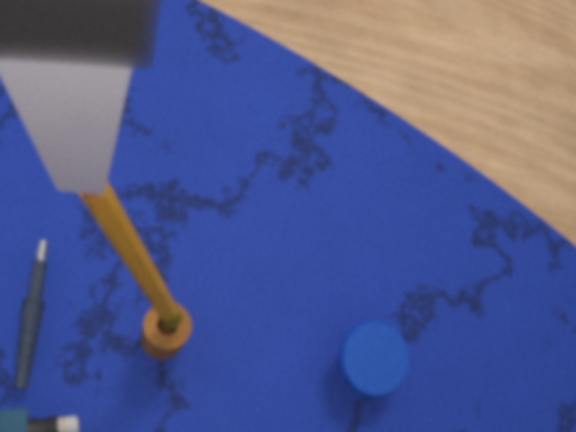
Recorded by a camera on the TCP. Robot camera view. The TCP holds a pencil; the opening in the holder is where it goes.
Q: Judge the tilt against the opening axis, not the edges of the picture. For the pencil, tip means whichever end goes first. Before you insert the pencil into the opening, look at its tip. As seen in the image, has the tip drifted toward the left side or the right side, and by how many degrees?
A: The right side, 16 degrees

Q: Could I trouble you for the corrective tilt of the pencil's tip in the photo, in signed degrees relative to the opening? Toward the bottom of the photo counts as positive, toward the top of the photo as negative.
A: -8°

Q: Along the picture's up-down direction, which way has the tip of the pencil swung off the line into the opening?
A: Downward

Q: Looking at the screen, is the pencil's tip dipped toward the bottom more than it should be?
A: Yes

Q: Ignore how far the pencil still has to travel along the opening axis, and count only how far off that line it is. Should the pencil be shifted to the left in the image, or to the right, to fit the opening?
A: It should be shifted to the left.

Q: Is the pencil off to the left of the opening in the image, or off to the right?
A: It's off to the right.
